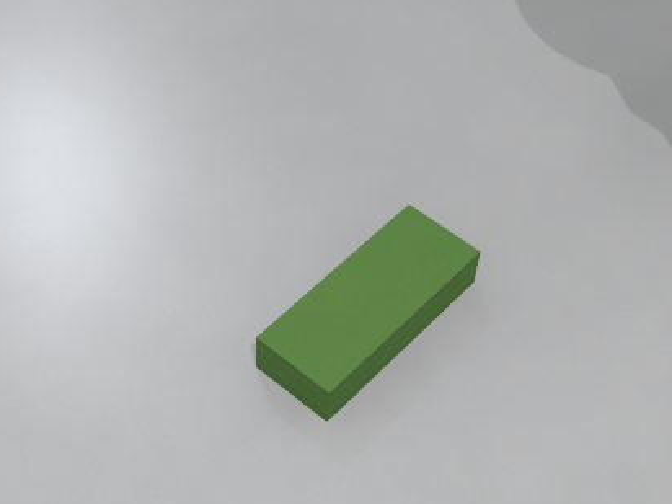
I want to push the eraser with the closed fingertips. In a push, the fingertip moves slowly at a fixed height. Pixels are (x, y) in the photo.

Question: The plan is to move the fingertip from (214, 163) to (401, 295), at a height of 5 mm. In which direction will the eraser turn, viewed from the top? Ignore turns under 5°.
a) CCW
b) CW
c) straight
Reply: b
